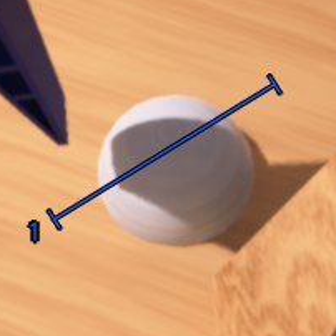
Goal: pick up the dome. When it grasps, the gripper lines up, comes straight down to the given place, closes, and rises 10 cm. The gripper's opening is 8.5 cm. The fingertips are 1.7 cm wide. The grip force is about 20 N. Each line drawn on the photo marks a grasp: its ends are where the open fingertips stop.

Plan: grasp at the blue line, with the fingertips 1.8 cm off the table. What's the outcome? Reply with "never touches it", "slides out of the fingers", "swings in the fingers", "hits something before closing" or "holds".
slides out of the fingers
